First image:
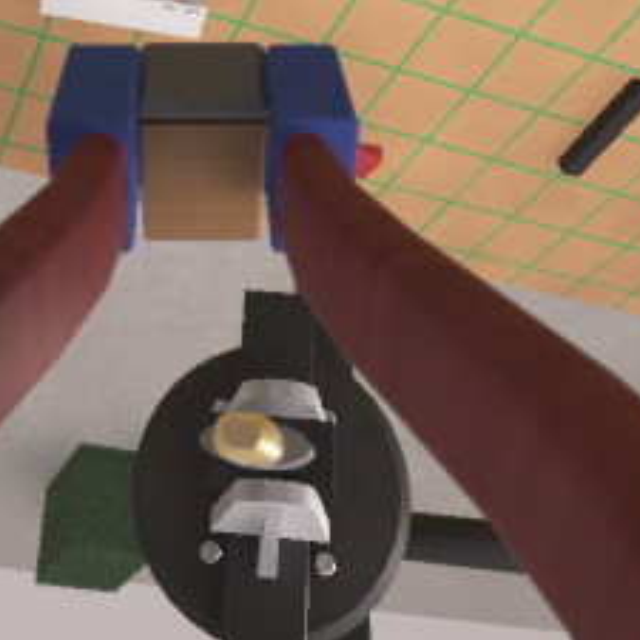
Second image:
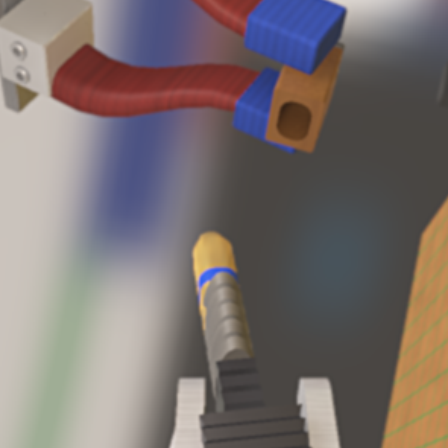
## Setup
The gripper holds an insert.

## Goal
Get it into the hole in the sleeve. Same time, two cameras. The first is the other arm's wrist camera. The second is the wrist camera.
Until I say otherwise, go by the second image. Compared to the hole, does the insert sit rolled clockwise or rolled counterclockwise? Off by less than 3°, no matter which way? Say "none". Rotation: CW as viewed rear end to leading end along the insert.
Counterclockwise

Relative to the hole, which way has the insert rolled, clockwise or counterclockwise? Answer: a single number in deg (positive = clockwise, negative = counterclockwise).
-7

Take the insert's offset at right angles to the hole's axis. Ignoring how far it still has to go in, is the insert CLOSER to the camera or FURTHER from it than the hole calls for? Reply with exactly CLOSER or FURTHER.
CLOSER

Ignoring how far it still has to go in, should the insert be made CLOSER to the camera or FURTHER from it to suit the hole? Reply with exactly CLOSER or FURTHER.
FURTHER

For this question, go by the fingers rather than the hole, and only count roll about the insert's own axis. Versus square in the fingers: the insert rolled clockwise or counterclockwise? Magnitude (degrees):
0°

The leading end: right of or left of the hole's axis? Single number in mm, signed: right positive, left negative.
-7

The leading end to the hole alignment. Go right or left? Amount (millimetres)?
Right, 7 mm

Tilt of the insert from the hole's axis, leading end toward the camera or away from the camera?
Away

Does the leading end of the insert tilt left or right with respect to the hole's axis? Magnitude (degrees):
Left, 21°

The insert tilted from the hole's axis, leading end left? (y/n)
Yes

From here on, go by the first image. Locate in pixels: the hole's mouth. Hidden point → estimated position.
[202, 204]

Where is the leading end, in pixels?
[241, 434]

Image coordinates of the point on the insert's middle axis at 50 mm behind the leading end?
[269, 452]

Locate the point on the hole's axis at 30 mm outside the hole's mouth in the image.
[202, 331]

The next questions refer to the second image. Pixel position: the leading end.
[210, 244]

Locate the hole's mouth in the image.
[293, 121]

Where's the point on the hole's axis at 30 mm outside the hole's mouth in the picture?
[261, 207]

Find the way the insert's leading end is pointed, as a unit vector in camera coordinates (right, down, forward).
[-0.12, -0.76, 0.64]

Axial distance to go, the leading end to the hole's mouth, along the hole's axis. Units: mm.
50 mm

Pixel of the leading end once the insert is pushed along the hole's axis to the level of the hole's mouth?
[272, 92]

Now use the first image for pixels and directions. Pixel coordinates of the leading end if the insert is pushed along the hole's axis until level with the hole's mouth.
[252, 242]

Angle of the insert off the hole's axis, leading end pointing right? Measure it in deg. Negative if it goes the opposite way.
-8

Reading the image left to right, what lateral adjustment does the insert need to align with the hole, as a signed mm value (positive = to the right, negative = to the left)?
-7 mm
